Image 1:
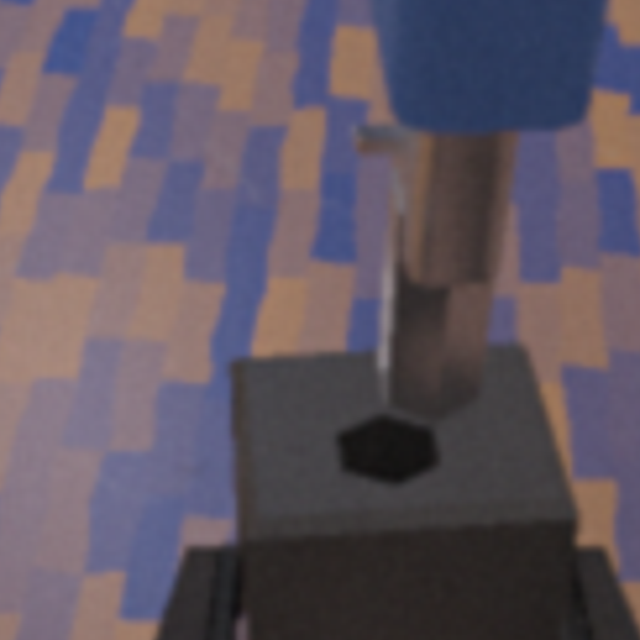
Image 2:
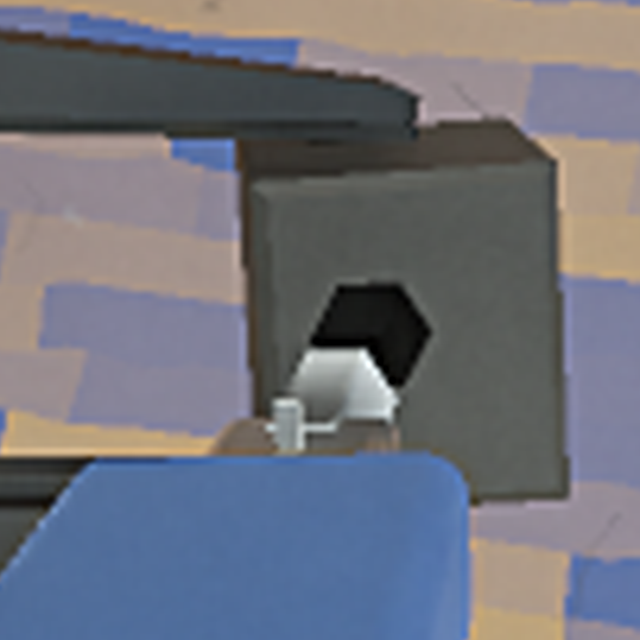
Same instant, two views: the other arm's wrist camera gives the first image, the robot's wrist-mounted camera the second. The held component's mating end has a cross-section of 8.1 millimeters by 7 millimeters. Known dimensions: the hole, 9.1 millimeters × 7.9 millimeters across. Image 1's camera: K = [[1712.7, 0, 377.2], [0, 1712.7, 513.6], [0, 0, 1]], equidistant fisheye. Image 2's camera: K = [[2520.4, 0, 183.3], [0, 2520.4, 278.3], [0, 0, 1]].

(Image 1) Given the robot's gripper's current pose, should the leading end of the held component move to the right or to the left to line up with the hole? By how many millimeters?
3 mm left
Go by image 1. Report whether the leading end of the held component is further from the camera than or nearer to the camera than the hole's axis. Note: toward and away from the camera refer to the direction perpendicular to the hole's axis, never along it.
nearer
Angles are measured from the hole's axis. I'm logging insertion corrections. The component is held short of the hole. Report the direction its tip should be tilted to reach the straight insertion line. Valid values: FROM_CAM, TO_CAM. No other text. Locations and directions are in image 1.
TO_CAM
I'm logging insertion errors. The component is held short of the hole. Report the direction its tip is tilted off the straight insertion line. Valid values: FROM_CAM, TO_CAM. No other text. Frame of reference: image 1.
FROM_CAM
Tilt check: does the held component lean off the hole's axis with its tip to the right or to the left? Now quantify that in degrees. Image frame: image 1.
2° left
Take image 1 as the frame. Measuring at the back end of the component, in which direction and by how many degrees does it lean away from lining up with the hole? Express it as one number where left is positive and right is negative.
-2°
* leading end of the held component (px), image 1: (427, 383)
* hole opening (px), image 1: (388, 449)
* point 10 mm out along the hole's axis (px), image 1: (391, 346)
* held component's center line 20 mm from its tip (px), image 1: (448, 185)
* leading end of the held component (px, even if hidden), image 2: (339, 399)
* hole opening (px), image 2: (371, 336)
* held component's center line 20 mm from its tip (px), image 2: (302, 480)
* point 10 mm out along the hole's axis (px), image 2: (386, 367)
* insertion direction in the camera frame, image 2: [-0.03, -0.20, 0.98]
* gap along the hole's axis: 9 mm
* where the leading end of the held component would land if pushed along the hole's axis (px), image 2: (328, 370)
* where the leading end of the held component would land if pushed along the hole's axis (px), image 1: (423, 474)
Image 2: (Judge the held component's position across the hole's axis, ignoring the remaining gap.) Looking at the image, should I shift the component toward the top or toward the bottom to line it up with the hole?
Shift it toward the top of the image.
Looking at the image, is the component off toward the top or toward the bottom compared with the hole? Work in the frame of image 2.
It's off toward the bottom of the image.
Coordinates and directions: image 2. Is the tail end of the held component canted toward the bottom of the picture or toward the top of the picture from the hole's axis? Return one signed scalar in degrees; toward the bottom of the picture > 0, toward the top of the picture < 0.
1
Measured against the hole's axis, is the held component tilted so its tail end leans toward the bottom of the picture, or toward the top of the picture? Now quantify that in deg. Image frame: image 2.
1° down
